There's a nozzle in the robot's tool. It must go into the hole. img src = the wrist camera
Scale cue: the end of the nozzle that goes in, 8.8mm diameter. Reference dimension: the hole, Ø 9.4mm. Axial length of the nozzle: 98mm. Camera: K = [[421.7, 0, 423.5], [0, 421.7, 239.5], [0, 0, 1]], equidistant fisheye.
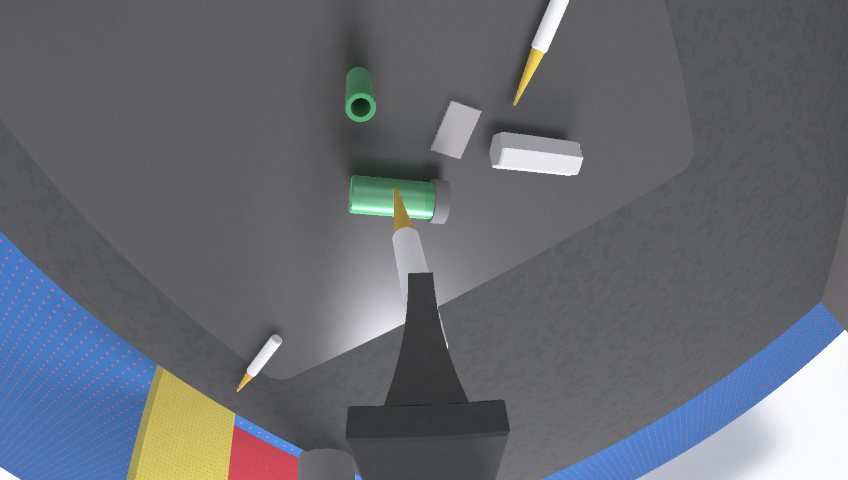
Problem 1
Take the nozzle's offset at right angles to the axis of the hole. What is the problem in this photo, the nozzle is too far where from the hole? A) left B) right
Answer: B
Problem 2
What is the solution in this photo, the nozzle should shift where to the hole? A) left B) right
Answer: A
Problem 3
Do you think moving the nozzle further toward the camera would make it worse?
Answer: No
